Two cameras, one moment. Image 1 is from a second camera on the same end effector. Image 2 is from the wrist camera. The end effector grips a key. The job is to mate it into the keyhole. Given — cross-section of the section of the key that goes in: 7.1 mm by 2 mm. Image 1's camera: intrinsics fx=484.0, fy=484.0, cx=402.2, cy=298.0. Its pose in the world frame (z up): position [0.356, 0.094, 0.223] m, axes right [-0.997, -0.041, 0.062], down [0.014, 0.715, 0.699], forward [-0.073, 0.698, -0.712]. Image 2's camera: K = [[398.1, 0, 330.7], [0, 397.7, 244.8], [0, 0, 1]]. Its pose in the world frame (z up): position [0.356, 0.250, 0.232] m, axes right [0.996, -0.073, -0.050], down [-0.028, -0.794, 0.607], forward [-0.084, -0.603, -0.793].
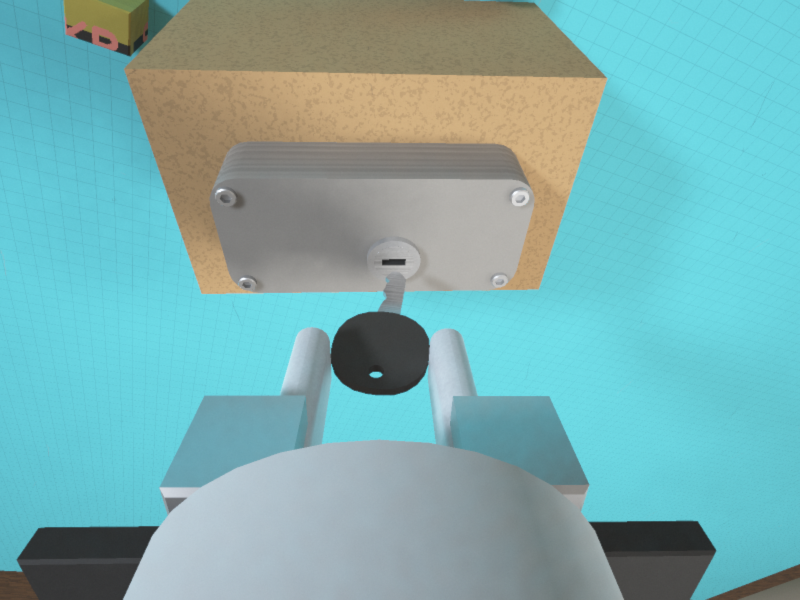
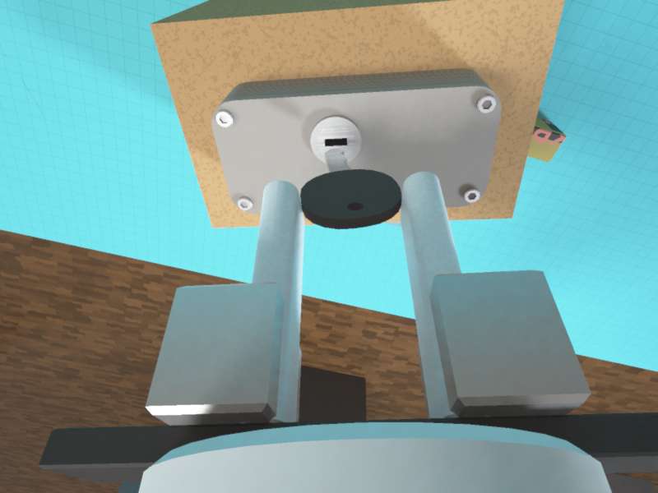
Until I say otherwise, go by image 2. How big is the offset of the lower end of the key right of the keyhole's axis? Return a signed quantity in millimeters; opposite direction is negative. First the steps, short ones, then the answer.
Tip at (334, 151), keyhole at (335, 142)
Gap along the axis ≈ 6.3 mm
Pushed straight in, it lands at (334, 143)
Its miss has a component of 0.9 px left
Scale that way ≈ 2.92 px/mm
Offset = 0.9 / 2.92 = 0.3 mm
Final answer: -0.3

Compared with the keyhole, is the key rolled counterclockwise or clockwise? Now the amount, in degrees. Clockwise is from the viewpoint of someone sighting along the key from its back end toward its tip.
0 degrees

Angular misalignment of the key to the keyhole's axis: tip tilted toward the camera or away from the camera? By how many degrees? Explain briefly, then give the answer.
Tip at (334, 151)
30 mm back along its center line: (349, 194)
If it were straight, that would be at (329, 197)
The difference has a component of 4.6 px toward the camera
At about 3.22 px/mm, that's 4.6 / 3.22 = 1.4 mm
Its back end leans asin(1.4 / 30) = 3° that way, so its tip points away from the camera
Final answer: Away, 3 degrees

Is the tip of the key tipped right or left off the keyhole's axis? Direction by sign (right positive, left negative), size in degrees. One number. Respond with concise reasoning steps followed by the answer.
Tip at (334, 151)
30 mm back along its center line: (349, 194)
If it were straight, that would be at (329, 197)
The difference has a component of 19.8 px right
At about 3.7 px/mm, that's 19.8 / 3.7 = 5.4 mm
Its back end leans asin(5.4 / 30) = 10° that way, so its tip points left
Final answer: -10
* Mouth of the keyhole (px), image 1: (393, 262)
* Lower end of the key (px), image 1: (396, 273)
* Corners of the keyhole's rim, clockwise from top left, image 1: (382, 259), (405, 259), (405, 265), (381, 265)
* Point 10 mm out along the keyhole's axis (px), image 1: (395, 282)
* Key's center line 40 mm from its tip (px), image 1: (375, 377)
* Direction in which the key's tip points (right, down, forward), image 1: [0.12, -0.70, 0.70]
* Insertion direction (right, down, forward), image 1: [-0.06, -0.70, 0.71]
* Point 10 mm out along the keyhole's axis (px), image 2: (334, 154)
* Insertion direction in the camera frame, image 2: [0.05, -0.61, 0.79]
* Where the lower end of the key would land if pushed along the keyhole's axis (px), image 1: (395, 261)
